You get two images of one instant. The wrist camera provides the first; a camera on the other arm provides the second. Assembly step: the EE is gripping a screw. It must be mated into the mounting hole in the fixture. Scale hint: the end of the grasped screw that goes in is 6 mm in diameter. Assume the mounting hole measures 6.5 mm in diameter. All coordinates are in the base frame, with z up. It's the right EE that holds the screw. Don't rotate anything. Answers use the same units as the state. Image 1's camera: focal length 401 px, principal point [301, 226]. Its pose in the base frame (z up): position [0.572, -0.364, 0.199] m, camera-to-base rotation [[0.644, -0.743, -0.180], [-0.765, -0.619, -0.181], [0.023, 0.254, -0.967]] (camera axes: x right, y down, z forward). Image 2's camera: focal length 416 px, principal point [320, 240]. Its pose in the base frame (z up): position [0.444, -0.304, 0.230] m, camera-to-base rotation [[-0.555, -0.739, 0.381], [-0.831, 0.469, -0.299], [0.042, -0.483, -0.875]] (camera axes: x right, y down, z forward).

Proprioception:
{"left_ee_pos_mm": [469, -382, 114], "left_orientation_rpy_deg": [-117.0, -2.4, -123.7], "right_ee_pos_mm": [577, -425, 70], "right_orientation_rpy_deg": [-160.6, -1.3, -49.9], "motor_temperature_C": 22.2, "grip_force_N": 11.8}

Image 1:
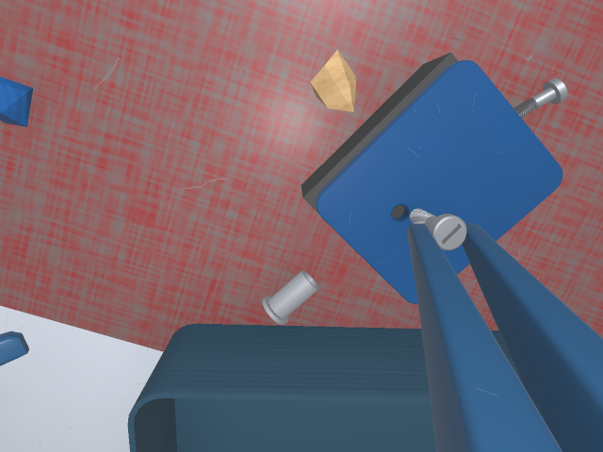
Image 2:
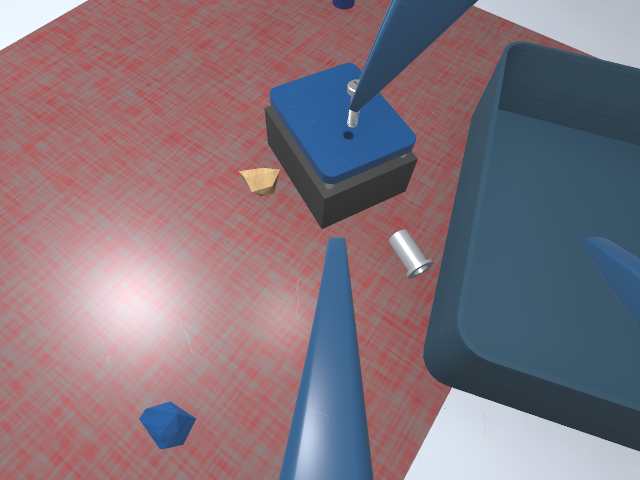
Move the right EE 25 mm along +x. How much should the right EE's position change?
[25, 0, 0]
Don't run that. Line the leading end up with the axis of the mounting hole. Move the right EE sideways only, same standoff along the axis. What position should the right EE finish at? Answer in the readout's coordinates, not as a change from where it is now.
[574, -421, 70]
